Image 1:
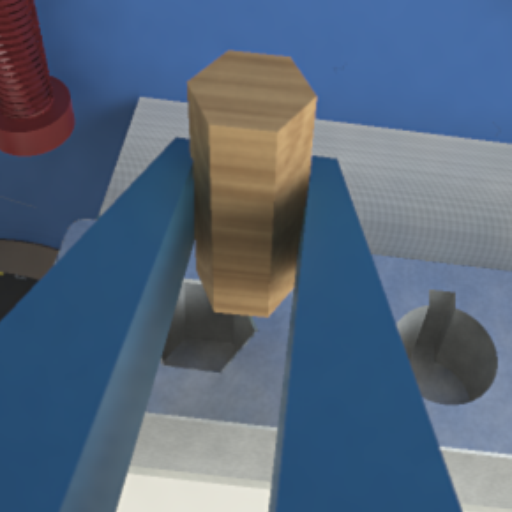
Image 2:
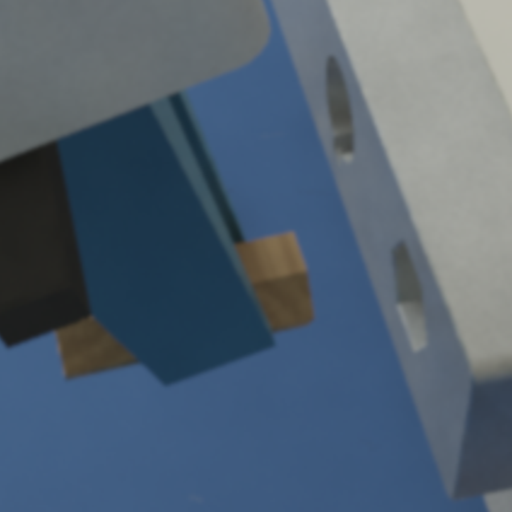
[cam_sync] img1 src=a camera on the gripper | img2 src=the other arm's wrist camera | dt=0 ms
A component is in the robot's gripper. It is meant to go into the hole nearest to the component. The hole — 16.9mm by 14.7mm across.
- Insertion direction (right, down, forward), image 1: [-0.11, 0.71, 0.70]
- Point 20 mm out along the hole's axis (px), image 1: (200, 248)
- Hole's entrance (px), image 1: (201, 323)
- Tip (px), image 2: (300, 279)
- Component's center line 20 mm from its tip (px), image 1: (249, 184)
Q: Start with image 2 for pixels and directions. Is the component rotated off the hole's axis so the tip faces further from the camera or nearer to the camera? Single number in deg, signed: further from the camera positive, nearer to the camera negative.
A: 0
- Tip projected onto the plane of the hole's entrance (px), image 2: (395, 261)
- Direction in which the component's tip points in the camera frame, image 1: [-0.09, 0.73, 0.68]
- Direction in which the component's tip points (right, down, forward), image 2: [0.97, -0.21, 0.12]
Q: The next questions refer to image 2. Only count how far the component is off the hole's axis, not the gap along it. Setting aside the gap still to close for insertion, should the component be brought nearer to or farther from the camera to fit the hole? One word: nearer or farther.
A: nearer
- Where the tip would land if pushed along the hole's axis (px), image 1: (244, 327)
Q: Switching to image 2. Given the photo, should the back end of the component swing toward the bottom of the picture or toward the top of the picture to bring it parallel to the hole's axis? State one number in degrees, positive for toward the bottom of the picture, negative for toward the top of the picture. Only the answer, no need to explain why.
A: -2
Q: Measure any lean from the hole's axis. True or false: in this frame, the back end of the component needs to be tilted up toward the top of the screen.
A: True
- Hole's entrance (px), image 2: (408, 295)
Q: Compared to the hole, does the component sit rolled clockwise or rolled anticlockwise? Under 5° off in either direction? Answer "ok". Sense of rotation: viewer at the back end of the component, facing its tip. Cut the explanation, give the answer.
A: ok
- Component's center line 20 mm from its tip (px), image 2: (167, 308)
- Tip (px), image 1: (247, 276)
